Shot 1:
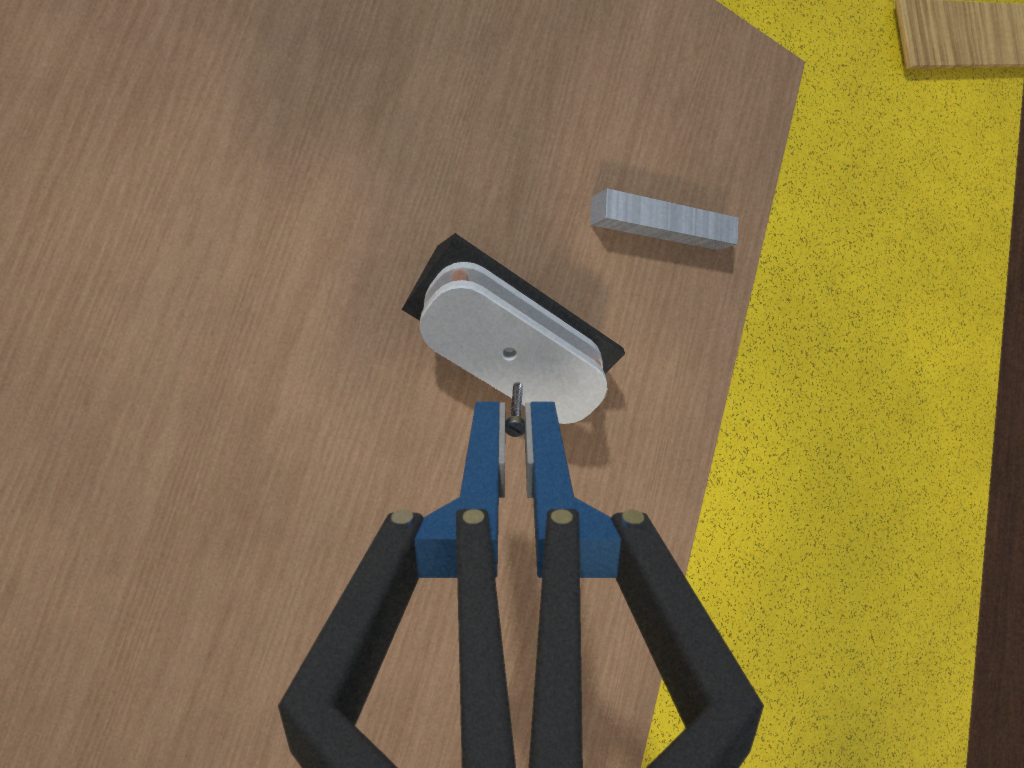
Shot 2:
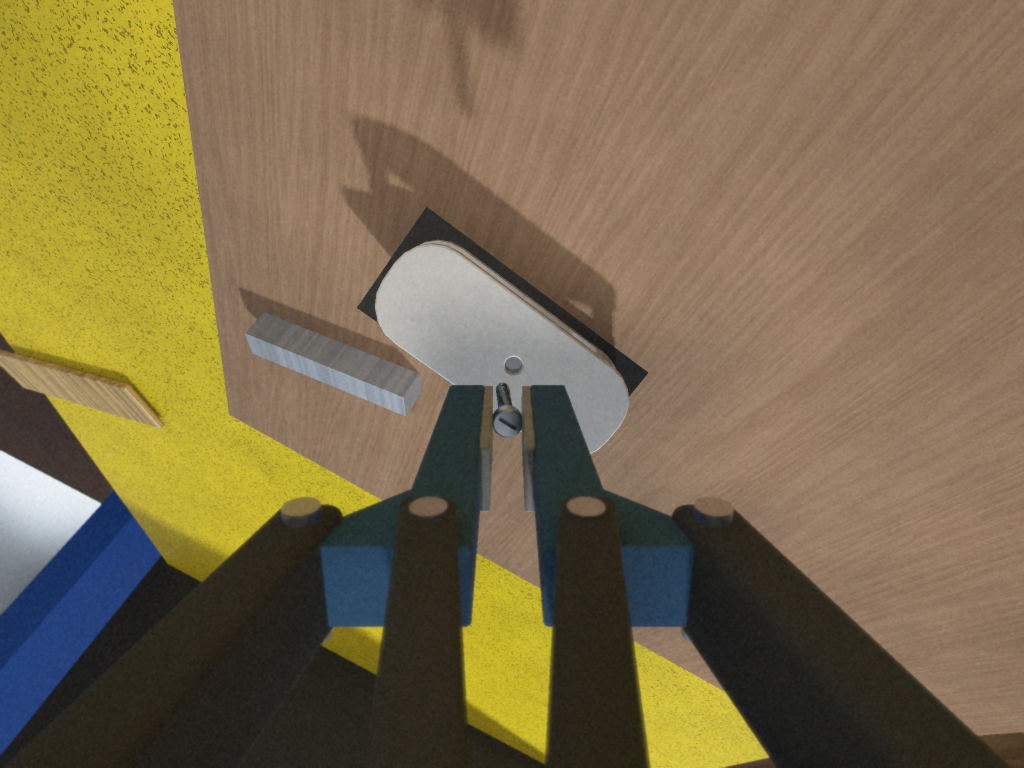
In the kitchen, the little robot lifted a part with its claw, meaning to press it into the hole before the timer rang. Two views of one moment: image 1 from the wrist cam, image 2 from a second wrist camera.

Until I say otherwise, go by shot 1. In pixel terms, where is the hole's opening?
x=509, y=354

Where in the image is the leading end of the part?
x=517, y=385

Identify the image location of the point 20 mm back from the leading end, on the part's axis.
x=515, y=424

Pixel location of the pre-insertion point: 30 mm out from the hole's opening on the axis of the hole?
x=509, y=408

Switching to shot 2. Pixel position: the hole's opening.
x=513, y=365

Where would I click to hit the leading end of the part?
x=502, y=388

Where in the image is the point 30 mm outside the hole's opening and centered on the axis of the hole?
x=515, y=400

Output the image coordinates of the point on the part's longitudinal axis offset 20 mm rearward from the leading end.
x=507, y=419

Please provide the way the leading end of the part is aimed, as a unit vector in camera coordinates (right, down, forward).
[-0.05, -0.29, 0.96]

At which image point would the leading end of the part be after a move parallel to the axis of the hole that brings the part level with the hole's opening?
x=502, y=367

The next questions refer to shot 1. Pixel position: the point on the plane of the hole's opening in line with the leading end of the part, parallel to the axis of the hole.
x=517, y=352

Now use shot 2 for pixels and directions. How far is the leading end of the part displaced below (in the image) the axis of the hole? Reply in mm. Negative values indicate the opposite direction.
+1

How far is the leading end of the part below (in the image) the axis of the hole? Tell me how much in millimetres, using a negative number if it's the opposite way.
+1

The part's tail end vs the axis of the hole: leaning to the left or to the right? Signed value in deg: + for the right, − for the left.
+3

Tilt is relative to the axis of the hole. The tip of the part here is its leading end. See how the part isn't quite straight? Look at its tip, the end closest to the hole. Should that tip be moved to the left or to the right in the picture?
Right

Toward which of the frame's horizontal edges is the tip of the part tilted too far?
Toward the top edge

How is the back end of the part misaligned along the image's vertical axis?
Tilted down
